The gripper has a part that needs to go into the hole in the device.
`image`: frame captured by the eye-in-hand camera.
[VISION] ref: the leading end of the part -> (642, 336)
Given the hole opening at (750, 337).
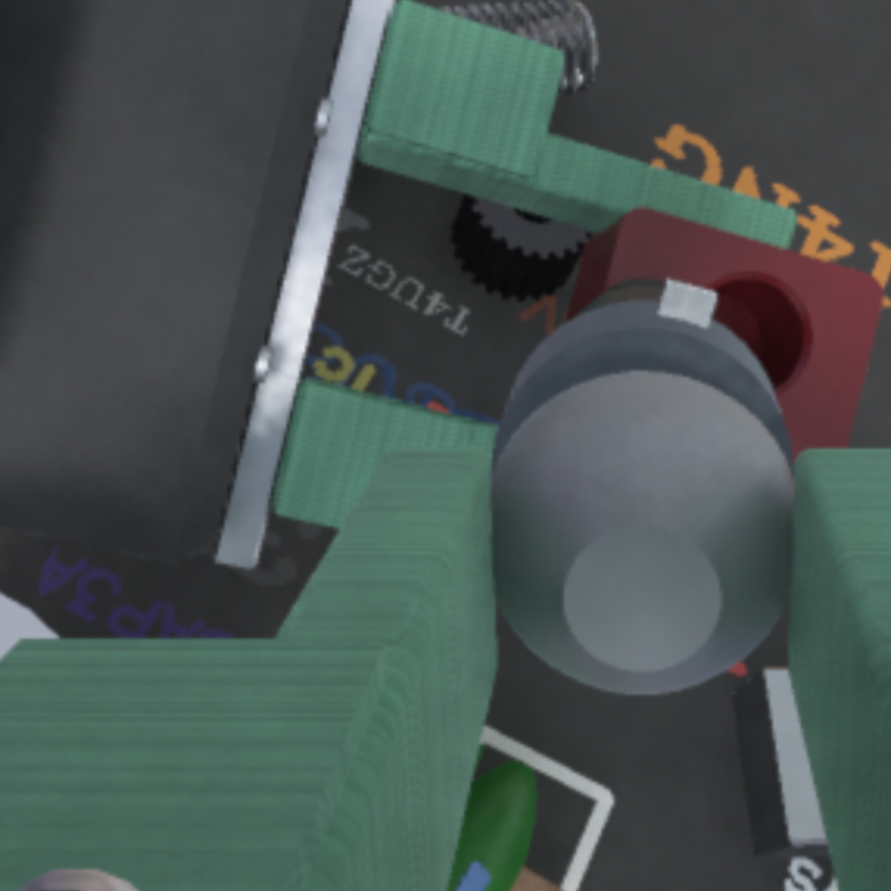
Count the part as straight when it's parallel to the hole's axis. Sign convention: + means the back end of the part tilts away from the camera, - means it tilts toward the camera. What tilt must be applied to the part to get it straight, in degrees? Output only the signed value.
+16
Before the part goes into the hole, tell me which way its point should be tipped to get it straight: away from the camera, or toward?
Toward
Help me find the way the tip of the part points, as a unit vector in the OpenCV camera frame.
[0.00, -0.33, 0.94]
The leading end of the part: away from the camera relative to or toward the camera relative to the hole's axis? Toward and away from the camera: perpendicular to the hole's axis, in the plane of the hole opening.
Toward
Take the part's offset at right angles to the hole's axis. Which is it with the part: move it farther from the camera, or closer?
Move it farther from the camera, 17 mm.
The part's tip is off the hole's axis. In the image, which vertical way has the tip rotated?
Up
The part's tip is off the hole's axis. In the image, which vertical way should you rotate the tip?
Down
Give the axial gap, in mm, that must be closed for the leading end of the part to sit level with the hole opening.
5 mm
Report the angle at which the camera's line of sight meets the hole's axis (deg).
18
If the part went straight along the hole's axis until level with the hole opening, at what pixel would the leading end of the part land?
(633, 339)
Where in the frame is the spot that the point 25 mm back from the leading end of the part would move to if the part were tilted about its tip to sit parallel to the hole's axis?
(690, 323)
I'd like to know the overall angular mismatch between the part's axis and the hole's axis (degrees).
20
